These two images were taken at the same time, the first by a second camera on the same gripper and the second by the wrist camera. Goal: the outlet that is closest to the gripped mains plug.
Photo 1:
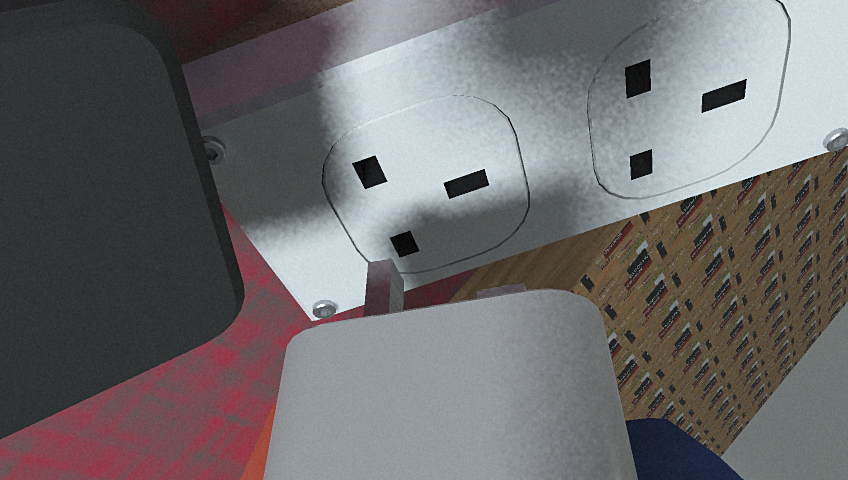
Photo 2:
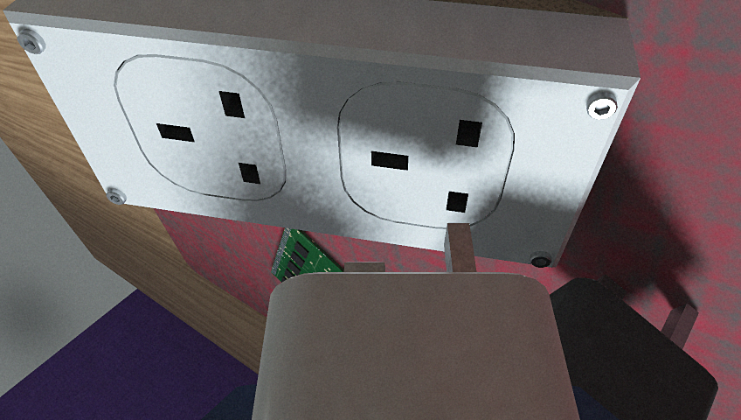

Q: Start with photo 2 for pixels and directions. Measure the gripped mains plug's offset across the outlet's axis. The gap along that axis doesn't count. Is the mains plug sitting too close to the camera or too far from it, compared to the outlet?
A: Too far

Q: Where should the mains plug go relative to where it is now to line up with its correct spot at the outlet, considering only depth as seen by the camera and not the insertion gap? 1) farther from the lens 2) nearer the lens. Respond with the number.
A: 2

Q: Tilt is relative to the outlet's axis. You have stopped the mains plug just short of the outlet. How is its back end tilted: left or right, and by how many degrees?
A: Right, 11°

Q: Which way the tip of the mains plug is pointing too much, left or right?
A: It points too much to the left.

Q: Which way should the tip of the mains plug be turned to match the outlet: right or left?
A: Right
